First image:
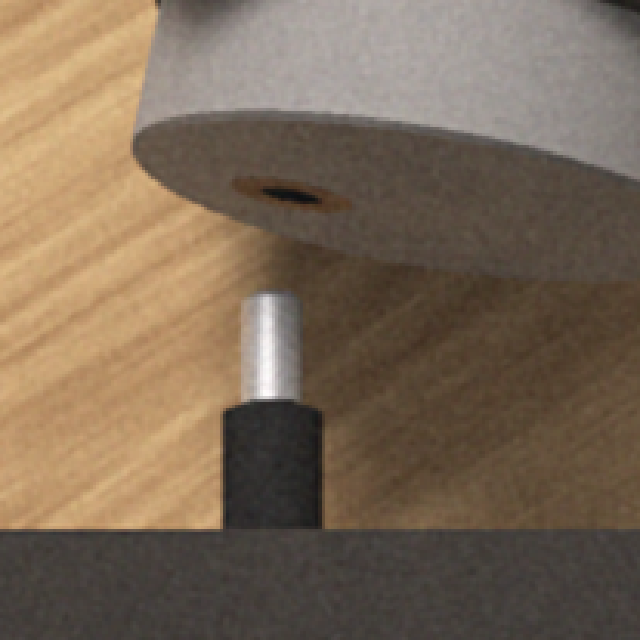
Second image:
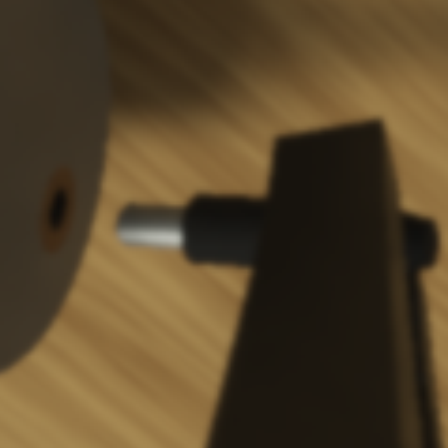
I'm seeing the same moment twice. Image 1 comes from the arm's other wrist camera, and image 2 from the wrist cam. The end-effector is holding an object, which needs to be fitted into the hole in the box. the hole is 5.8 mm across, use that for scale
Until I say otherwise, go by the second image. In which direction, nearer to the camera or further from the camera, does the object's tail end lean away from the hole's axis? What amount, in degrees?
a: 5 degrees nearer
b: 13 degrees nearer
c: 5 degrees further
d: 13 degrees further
b
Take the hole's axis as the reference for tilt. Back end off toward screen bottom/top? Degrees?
Toward screen top, 2°
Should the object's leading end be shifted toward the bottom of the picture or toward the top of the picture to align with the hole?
up
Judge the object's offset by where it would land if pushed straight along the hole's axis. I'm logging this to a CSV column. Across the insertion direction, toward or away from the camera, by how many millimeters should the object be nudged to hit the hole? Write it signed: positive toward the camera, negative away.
-1
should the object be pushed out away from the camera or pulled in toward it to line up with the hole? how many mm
pushed out away from the camera, 1 mm
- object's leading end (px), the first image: (272, 295)
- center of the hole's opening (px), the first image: (291, 195)
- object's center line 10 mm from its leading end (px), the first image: (272, 403)
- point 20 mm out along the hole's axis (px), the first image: (250, 410)
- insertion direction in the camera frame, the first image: [0.18, -0.97, 0.18]
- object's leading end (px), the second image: (123, 223)
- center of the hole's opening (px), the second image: (58, 209)
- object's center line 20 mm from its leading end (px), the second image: (261, 232)
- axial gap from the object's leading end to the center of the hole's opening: 10 mm
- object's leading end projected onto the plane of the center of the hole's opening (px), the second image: (54, 215)
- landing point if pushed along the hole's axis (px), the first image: (291, 192)
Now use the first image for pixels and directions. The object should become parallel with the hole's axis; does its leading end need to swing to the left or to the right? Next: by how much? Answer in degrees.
10 degrees right
